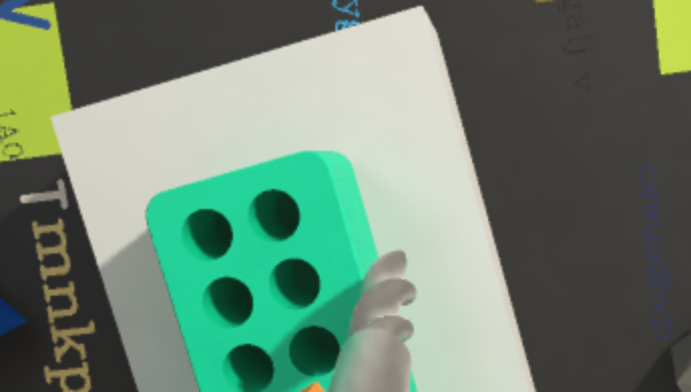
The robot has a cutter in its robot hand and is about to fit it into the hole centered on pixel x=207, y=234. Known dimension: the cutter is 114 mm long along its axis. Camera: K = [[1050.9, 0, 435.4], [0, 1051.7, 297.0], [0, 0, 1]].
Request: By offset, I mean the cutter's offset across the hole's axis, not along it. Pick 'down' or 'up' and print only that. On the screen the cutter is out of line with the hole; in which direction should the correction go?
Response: up

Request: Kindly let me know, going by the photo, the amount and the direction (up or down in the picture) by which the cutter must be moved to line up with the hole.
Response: Up, 7.4 mm

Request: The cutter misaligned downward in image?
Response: Yes

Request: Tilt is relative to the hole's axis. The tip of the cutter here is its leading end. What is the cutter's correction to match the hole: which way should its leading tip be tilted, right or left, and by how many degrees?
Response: Right, 3 degrees

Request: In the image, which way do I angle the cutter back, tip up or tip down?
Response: Tip down

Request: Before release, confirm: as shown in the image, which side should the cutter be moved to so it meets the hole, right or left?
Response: Left

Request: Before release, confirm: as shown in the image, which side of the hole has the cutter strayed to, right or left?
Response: Right

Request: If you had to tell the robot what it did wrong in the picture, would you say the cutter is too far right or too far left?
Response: I'd say it's too far right.
